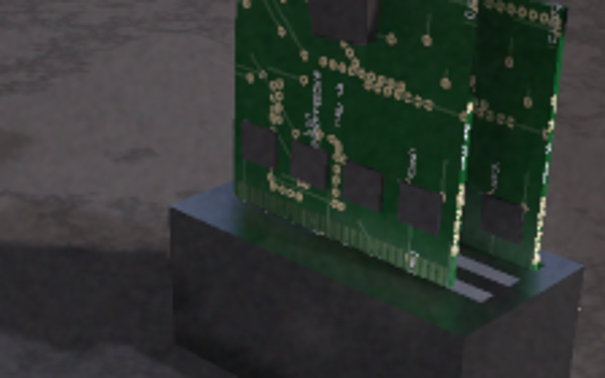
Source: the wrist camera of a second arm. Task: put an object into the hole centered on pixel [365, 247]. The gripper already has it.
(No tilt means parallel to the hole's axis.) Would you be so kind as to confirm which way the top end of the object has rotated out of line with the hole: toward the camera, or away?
Away
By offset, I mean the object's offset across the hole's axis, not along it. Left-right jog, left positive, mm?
-5.6 mm
